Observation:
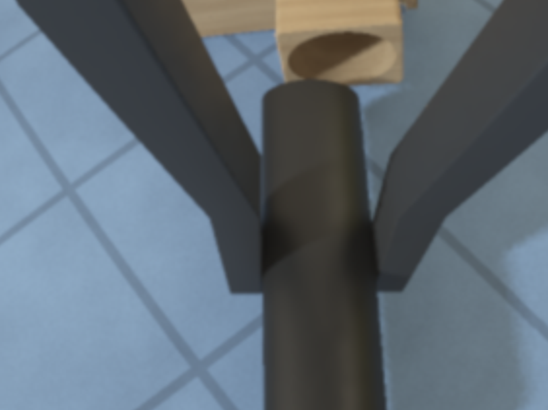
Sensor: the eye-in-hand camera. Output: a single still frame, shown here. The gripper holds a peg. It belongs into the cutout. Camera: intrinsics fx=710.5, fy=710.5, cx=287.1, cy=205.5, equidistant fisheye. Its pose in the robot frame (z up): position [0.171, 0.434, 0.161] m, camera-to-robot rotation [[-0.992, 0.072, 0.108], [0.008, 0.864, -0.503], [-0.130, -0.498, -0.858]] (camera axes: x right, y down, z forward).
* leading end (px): (310, 101)
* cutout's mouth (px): (341, 59)
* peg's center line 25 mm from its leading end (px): (315, 201)
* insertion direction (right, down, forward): [-0.01, -0.86, 0.50]
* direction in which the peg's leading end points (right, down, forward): [-0.02, -0.86, 0.50]
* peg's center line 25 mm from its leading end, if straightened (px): (313, 201)
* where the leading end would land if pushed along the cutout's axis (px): (309, 78)
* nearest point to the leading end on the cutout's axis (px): (343, 82)
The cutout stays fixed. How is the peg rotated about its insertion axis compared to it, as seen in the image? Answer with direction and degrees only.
clockwise 9 degrees
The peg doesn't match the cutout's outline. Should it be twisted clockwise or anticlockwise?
anticlockwise
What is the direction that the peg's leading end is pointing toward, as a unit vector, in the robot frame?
[0.02, -1.00, 0.00]
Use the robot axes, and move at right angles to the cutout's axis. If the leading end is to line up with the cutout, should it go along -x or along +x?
-x
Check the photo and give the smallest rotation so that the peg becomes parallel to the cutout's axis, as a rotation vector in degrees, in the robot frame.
[0, 0, -1]
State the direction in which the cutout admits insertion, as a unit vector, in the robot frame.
[0.00, -1.00, 0.00]
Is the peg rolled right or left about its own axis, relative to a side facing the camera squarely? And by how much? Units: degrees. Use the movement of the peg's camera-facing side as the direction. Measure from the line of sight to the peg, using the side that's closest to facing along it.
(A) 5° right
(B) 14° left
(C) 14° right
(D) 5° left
A
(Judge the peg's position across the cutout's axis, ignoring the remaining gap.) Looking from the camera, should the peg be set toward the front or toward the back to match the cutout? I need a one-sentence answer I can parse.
It should be set toward the front.
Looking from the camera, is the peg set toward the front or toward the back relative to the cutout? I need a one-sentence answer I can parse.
It is set toward the back.
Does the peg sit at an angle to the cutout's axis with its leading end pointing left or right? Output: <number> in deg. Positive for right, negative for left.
-1
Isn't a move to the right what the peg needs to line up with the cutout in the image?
Yes
